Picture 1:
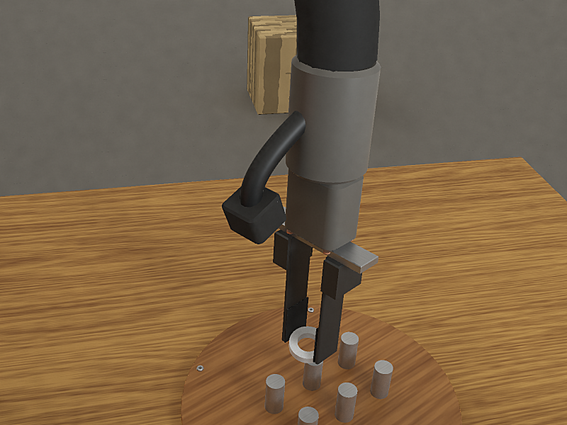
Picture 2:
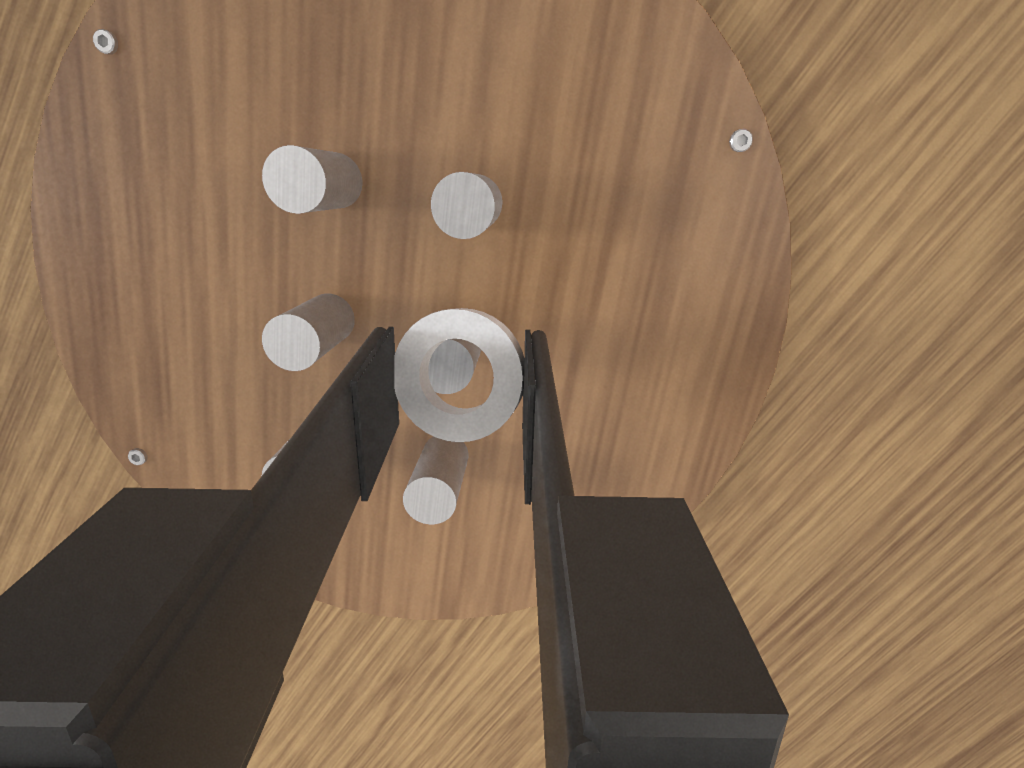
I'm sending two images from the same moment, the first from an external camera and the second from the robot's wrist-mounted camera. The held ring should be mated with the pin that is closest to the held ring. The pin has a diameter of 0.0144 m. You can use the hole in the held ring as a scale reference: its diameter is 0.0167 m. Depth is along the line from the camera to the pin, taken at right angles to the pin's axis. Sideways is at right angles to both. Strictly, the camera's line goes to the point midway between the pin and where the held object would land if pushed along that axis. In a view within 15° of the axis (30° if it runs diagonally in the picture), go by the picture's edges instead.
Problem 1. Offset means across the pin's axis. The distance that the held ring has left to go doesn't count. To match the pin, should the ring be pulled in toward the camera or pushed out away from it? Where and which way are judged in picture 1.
Pulled in
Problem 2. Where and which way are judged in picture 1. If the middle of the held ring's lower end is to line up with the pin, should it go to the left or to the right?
Right
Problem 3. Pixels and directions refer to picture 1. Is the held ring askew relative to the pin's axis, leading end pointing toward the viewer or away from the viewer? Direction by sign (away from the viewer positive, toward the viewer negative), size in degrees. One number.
12
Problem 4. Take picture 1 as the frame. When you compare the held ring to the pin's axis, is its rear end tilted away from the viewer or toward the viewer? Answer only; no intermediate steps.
Toward
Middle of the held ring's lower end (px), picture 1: [307, 346]
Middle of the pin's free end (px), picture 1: [314, 358]
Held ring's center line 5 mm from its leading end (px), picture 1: [308, 343]
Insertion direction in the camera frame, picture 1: [-0.05, 0.83, 0.56]
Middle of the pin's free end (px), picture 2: [444, 366]
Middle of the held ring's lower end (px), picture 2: [463, 372]
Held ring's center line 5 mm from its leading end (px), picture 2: [457, 375]
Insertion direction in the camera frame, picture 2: [0.05, -0.33, 0.94]
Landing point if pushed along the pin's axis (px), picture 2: [468, 359]
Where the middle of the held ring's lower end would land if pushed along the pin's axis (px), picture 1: [306, 356]
